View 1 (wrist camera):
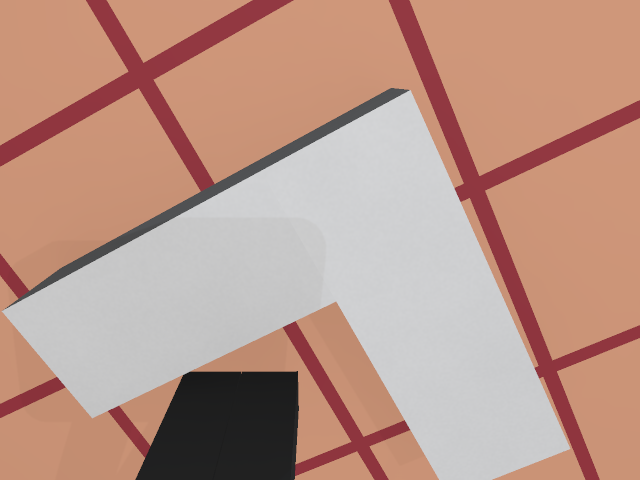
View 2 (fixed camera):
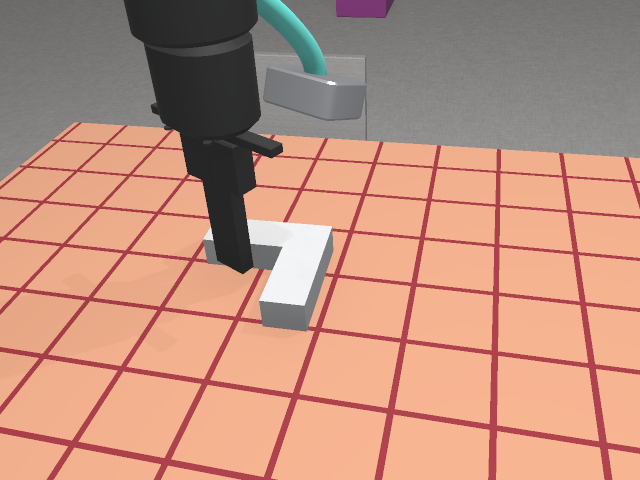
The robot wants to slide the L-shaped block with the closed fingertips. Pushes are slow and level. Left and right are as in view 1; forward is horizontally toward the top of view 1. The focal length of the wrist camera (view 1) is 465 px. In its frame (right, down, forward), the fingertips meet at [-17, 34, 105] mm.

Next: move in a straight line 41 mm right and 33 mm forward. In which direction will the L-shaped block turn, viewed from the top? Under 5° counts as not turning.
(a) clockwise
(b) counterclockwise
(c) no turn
b
